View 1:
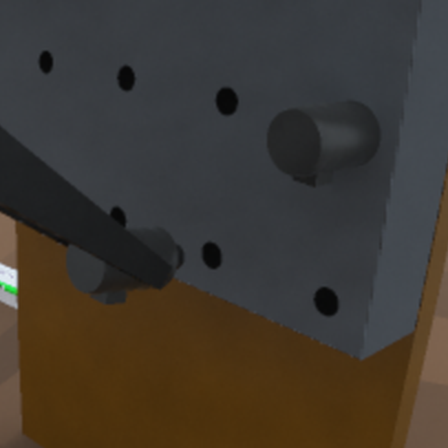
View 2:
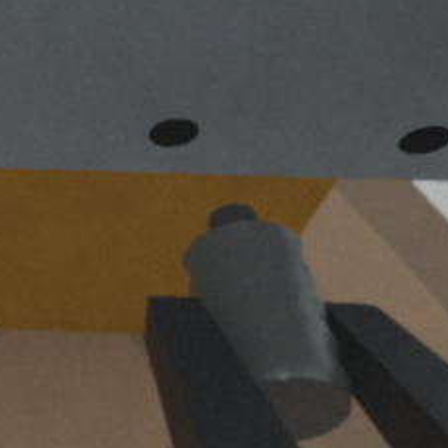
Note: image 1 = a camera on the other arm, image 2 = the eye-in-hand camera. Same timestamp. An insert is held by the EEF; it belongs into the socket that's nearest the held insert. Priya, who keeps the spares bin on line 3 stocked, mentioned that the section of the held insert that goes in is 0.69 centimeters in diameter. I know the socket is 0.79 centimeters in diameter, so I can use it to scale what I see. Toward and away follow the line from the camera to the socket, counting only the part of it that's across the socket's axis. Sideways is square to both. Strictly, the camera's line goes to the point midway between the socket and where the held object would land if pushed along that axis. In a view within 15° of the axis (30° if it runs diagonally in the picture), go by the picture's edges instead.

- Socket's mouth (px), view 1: [211, 255]
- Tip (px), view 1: [175, 256]
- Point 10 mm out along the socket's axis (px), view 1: [187, 263]
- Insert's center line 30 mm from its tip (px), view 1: [85, 261]
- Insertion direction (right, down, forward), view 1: [0.60, -0.33, 0.73]
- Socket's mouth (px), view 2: [173, 133]
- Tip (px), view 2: [232, 219]
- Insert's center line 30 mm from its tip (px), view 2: [284, 410]
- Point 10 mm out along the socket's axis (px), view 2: [183, 185]
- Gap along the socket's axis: 0.0191 m
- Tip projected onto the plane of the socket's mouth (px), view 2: [208, 113]
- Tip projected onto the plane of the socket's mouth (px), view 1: [224, 241]
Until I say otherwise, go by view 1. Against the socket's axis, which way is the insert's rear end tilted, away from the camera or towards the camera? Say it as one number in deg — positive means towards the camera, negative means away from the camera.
3
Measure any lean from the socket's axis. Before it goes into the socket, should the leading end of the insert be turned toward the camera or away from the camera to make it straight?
toward
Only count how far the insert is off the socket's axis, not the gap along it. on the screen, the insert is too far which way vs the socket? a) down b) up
b
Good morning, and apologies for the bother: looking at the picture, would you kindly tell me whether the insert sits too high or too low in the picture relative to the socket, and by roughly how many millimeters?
Too high, by 2.6 mm
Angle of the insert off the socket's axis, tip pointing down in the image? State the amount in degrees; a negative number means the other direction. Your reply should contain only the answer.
10
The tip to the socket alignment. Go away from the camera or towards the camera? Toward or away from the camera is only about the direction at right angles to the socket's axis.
Away
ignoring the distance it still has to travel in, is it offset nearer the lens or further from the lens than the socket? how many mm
nearer the lens, 6.2 mm
